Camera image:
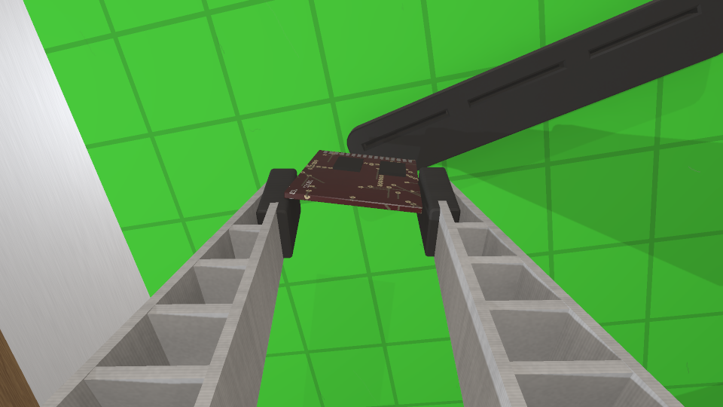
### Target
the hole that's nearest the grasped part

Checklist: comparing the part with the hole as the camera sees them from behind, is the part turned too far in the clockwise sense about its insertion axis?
Yes
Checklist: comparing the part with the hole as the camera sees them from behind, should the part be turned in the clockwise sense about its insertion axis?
No
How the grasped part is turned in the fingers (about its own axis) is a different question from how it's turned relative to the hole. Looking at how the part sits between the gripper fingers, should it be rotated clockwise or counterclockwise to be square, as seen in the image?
Counterclockwise
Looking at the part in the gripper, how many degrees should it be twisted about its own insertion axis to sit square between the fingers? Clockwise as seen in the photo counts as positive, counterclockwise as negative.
-5.4°
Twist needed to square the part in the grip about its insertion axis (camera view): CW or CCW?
CCW
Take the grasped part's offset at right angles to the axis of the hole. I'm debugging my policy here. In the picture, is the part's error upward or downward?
Downward
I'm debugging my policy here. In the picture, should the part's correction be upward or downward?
Upward
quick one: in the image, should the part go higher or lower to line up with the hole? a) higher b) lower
a
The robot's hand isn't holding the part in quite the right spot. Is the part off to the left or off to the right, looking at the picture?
It's off to the left.
